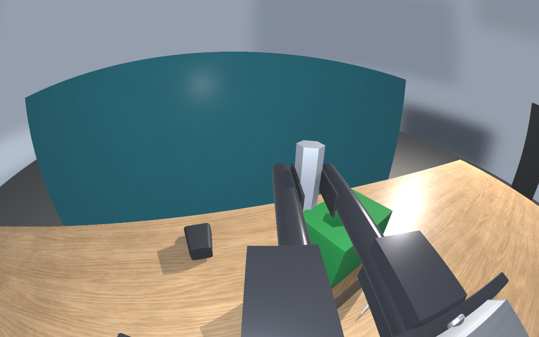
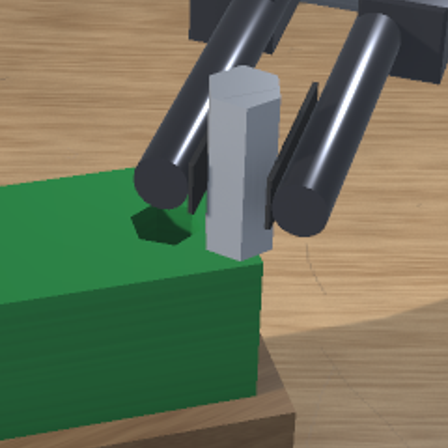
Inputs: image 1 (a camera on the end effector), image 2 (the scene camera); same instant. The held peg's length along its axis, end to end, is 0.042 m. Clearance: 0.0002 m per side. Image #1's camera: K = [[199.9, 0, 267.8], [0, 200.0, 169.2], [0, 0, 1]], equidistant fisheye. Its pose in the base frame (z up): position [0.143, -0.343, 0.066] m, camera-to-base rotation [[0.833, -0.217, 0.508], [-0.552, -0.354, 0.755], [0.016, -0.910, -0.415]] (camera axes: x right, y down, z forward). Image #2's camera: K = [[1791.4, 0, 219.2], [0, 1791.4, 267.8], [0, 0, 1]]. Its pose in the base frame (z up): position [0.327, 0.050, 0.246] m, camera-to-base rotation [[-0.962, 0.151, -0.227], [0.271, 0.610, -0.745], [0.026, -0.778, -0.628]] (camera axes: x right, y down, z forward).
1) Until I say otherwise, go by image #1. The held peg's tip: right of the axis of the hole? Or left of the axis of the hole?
Left
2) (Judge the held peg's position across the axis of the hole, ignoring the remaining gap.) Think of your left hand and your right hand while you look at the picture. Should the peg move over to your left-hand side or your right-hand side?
It should move over to the right-hand side.
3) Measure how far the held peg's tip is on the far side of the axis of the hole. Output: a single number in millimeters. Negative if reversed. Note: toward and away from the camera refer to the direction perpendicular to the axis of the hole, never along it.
2
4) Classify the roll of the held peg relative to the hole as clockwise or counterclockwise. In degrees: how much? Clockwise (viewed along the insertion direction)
13° clockwise
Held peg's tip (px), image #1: (304,202)
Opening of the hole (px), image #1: (334,219)
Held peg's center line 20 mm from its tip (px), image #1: (307,176)
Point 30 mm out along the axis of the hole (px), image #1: (343,180)
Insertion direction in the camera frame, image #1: [-0.02, 0.91, 0.42]
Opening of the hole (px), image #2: (165,223)
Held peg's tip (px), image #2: (238,238)
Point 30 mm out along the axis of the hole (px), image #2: (166,120)
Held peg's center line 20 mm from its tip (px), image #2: (241,168)
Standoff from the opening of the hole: 8 mm
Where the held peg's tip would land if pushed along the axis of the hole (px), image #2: (237,264)
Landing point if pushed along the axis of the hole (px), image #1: (303,212)
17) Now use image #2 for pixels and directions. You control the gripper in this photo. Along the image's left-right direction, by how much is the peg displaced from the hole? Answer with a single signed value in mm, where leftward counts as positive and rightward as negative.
-17 mm
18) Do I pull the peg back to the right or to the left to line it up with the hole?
left
